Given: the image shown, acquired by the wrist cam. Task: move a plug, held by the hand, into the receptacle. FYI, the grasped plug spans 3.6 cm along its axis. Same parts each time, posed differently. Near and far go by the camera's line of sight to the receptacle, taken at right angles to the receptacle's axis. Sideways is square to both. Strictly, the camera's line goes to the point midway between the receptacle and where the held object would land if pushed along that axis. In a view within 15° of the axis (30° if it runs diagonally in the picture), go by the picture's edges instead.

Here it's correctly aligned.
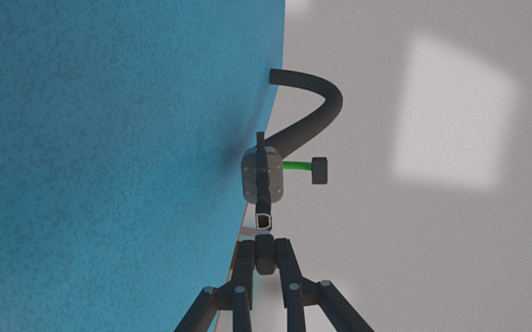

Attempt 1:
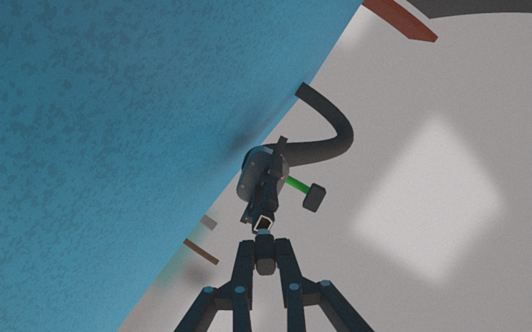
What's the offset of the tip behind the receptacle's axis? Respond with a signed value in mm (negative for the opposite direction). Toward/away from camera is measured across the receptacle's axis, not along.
0.0
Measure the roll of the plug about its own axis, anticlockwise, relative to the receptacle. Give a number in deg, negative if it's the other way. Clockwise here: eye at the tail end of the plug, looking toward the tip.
+28
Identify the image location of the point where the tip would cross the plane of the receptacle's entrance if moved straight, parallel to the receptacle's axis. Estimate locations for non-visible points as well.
[263, 224]

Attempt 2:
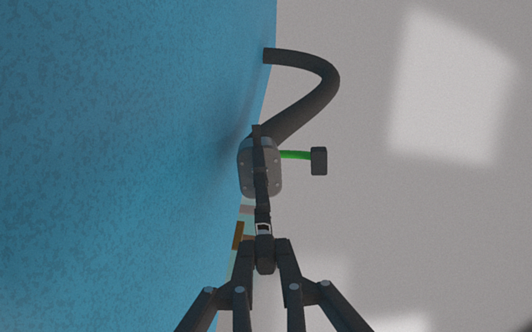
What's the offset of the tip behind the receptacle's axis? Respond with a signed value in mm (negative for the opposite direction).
-4.5
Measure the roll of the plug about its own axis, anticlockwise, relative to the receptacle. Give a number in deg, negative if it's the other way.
-2
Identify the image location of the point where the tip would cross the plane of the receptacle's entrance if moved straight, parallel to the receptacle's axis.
[263, 225]

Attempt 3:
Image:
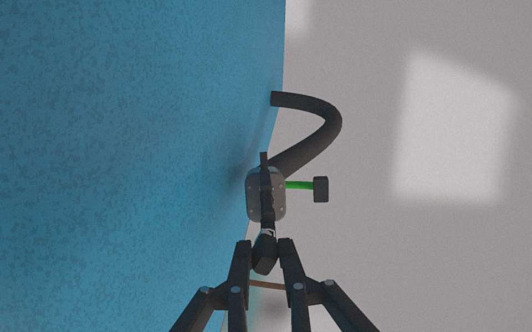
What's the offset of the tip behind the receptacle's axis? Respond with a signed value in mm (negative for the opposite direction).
-13.0
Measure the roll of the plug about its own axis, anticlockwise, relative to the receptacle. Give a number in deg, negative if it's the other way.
-29
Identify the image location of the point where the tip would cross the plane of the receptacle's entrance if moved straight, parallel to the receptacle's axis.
[262, 223]

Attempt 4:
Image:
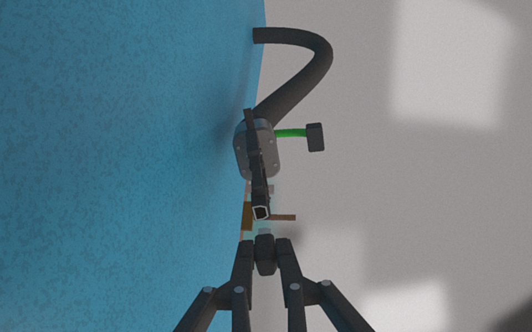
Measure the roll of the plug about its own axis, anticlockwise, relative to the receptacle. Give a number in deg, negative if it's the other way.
-1
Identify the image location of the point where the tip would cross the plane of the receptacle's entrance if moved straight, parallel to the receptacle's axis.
[263, 212]

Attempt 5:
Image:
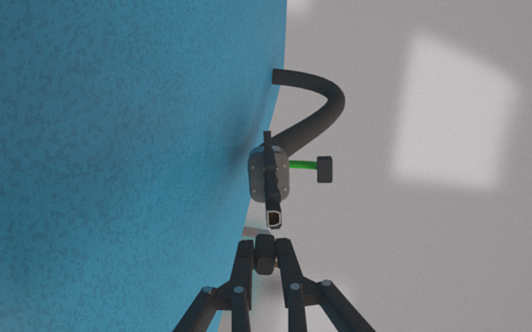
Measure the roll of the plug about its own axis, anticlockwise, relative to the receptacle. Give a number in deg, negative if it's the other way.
-8
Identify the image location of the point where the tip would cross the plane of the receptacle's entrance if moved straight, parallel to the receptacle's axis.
[263, 219]

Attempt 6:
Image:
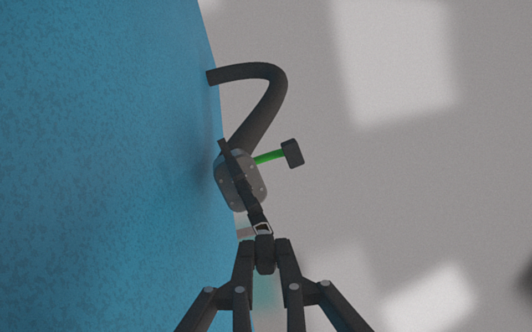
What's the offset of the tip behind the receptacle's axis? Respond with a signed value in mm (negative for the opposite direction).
-1.5
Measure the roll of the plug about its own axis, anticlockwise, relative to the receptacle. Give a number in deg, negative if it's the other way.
-19
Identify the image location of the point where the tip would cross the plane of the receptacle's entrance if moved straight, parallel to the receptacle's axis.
[260, 229]

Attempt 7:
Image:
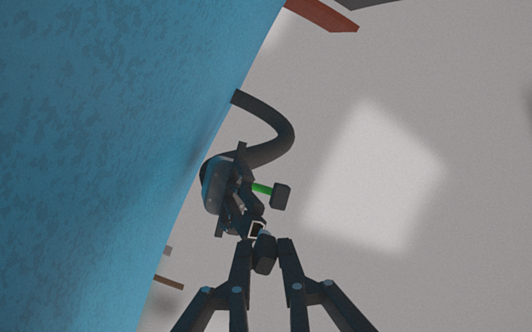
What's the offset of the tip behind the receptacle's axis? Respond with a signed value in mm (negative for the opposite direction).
+1.2
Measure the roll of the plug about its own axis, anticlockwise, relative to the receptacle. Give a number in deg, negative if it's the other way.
-2
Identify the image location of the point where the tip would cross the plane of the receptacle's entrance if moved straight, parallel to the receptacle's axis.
[258, 230]
